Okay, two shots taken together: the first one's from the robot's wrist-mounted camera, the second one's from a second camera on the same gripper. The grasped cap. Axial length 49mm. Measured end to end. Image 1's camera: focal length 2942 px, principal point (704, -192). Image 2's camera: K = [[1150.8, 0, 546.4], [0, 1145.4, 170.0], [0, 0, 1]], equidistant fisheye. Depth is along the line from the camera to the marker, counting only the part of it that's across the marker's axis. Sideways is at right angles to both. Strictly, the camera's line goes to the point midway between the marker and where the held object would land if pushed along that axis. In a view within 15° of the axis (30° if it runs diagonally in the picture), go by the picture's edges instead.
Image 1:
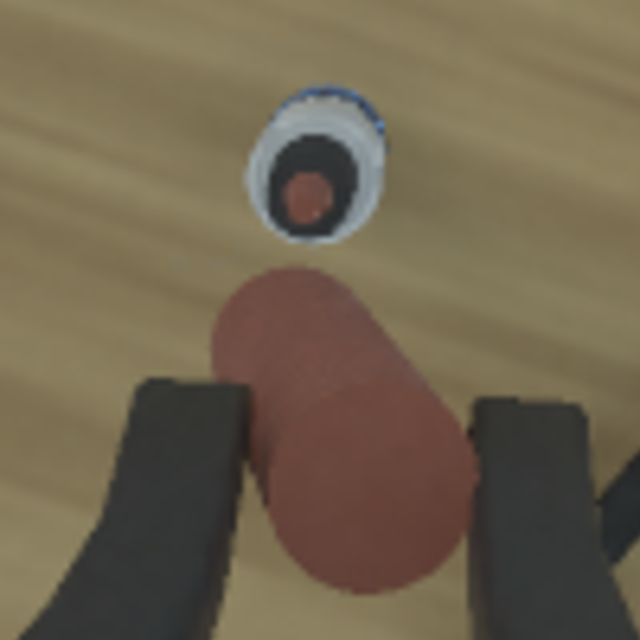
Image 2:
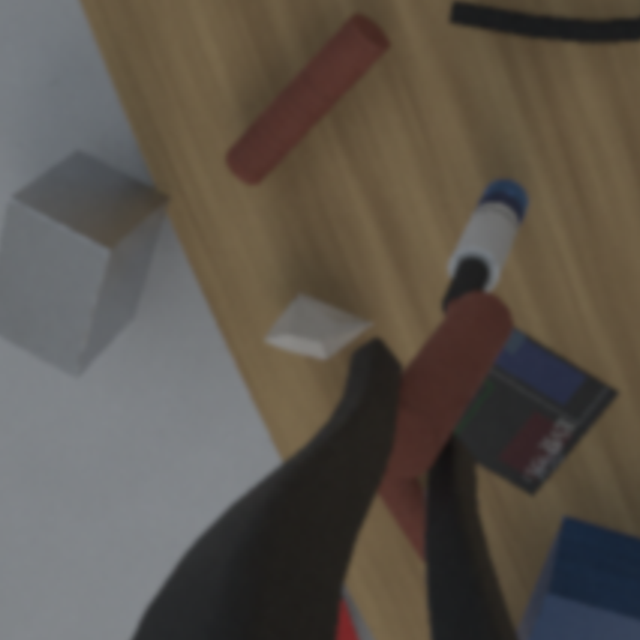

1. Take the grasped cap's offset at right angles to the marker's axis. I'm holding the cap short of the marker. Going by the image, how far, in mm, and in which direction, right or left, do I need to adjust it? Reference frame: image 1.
0.7 mm, right

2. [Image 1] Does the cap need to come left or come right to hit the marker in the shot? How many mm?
Right, 0.7 mm

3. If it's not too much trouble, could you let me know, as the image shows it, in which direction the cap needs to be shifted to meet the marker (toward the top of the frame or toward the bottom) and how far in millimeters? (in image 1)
Toward the top of the frame, 9.3 mm

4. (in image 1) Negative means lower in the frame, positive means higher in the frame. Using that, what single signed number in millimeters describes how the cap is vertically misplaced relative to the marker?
-9.3 mm

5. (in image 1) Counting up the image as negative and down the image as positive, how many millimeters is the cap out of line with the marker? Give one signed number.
+9.3 mm

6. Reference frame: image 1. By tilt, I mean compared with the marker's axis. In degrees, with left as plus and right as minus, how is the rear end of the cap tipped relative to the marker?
-7°

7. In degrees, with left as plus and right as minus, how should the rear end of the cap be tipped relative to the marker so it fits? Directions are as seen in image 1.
+7°

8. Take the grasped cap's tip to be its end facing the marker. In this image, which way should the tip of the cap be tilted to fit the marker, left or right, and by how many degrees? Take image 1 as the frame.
Right, 7 degrees
